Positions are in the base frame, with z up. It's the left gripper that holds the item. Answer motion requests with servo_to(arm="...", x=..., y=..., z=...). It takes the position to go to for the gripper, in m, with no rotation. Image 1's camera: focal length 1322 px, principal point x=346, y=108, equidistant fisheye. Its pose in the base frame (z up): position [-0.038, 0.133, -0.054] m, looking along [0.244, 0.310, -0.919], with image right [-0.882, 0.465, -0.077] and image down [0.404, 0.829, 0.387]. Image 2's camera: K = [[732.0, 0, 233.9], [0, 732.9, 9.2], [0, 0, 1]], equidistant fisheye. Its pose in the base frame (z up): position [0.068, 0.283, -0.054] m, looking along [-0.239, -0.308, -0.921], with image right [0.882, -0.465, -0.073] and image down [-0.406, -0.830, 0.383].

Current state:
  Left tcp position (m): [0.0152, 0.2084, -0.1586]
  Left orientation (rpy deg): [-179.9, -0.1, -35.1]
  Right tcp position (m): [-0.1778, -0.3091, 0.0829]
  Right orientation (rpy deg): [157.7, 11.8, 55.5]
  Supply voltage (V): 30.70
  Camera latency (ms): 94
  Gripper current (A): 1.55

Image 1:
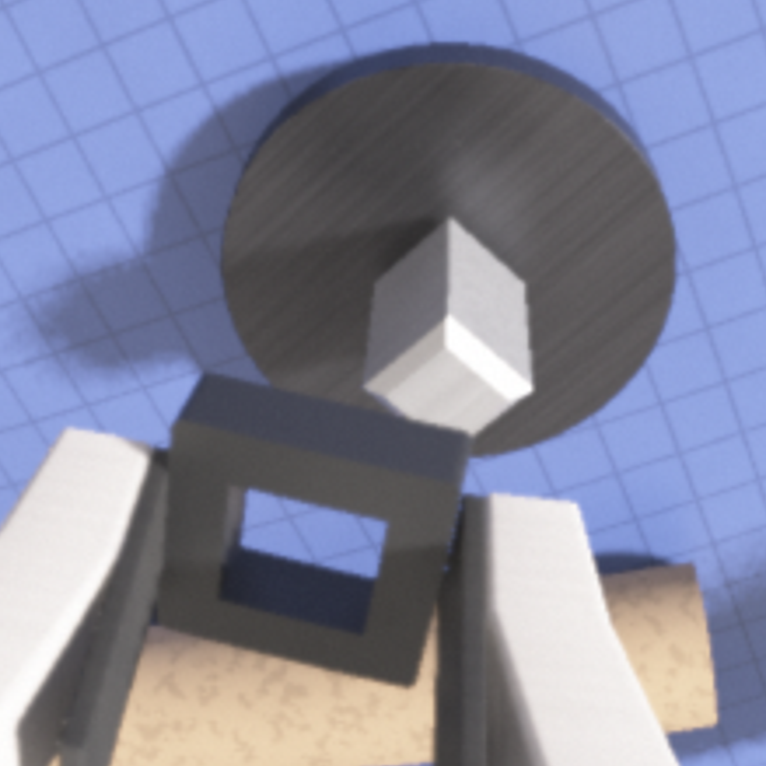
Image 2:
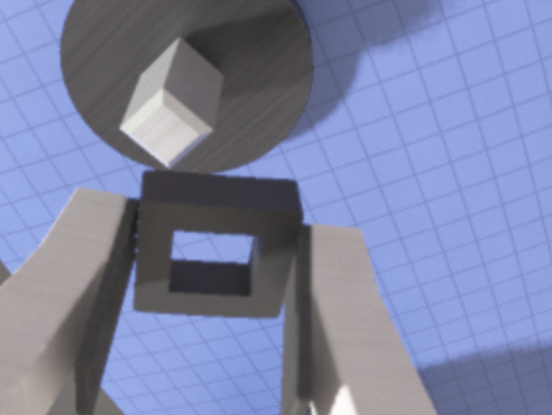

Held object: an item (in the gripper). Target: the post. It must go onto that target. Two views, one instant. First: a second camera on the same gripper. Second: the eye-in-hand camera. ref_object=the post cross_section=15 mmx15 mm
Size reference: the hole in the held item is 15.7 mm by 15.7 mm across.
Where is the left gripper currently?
[0.0152, 0.2084, -0.1586]
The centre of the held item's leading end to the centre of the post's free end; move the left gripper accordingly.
servo_to(arm="left", x=0.0054, y=0.2183, z=-0.1860)
